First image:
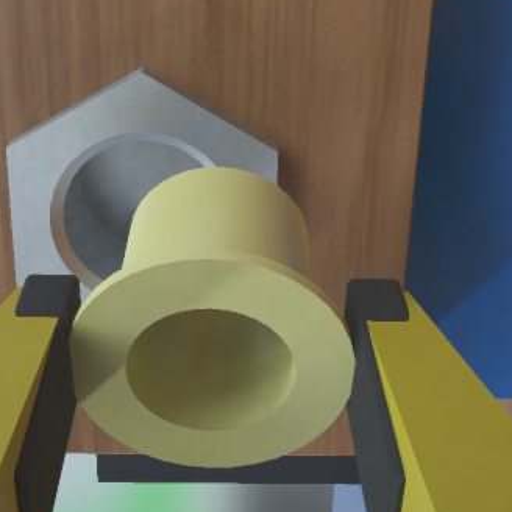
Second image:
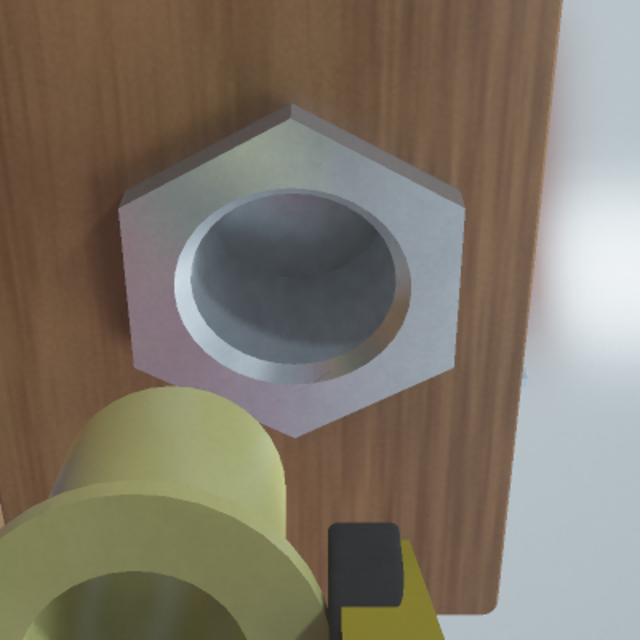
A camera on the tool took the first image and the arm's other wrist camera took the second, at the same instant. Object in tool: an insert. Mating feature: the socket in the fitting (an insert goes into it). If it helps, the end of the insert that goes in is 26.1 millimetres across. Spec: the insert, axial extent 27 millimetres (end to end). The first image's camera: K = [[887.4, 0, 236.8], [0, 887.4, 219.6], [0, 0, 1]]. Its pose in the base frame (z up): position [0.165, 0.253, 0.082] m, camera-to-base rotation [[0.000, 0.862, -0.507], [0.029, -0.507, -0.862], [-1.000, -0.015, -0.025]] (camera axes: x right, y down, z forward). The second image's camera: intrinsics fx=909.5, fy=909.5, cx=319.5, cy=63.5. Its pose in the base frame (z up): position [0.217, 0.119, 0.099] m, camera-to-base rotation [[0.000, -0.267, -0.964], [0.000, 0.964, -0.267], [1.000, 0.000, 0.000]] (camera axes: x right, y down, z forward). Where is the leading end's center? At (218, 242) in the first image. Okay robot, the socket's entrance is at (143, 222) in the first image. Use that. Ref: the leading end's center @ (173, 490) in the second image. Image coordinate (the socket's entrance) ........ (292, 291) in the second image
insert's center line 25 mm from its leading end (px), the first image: (211, 363)
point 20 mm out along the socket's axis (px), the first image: (133, 269)
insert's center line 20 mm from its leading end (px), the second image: (147, 621)
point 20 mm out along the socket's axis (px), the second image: (288, 393)
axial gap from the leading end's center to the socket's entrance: 27 mm
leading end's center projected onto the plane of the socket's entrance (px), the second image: (201, 336)
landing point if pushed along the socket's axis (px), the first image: (219, 182)

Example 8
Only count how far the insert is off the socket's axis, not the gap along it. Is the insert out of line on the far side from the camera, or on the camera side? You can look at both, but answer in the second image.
On the far side from the camera, 9 mm.

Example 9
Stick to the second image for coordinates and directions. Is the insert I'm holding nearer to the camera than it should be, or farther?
It's farther than it should be.

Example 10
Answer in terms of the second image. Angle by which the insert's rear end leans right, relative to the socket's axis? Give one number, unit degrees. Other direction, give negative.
0

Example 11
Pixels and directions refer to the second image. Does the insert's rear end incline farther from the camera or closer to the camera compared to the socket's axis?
closer

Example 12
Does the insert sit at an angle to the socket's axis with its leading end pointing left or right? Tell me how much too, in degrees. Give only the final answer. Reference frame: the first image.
0 degrees
